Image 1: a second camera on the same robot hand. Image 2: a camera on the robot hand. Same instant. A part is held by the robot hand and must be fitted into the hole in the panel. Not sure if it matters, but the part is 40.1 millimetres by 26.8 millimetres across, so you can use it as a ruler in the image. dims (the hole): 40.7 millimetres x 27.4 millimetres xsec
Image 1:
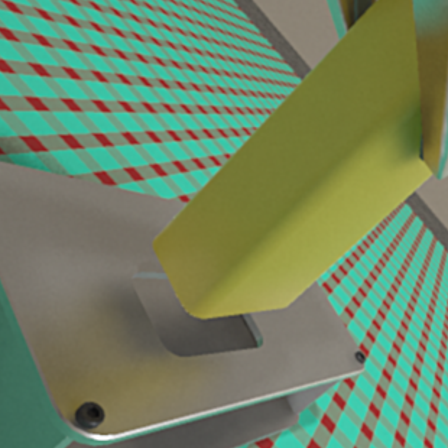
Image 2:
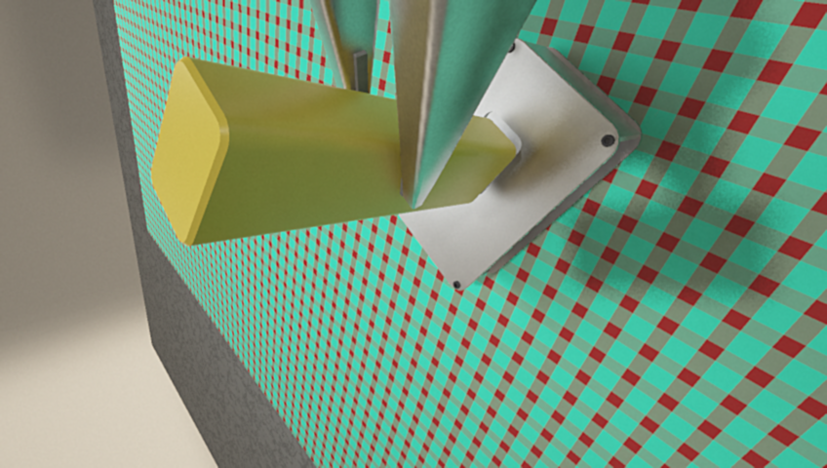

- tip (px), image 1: [224, 276]
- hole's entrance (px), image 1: [203, 312]
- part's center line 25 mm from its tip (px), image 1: [280, 221]
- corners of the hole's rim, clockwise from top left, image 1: [125, 271], [229, 277], [268, 346], [170, 359]
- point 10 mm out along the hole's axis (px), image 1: [228, 291]
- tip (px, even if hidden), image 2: [477, 162]
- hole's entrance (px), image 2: [483, 154]
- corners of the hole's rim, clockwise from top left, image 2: [490, 107], [525, 144], [477, 198], [448, 164]
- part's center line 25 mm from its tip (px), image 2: [450, 161]
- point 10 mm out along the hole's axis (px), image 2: [473, 156]
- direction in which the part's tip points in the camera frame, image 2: [0.62, -0.14, 0.77]
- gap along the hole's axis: 11.3 mm
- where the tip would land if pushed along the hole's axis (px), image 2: [489, 160]
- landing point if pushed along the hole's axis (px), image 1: [196, 300]
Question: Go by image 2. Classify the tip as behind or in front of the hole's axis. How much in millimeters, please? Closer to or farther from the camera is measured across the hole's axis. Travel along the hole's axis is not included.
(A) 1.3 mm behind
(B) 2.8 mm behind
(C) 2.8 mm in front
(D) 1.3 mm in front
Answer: C
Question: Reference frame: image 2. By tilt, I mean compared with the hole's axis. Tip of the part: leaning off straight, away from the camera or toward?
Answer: Away
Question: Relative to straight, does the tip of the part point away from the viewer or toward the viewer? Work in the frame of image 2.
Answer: away
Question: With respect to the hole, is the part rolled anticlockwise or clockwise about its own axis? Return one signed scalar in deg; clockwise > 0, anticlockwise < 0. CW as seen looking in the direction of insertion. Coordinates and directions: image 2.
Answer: 0
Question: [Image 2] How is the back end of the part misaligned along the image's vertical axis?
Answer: Tilted up
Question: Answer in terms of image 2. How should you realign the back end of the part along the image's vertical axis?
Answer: Tilt it down
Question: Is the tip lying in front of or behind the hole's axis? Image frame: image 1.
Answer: behind
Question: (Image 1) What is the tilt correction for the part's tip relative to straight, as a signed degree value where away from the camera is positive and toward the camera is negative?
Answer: -7°
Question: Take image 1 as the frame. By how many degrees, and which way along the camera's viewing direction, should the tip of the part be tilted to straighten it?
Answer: 7° toward the camera
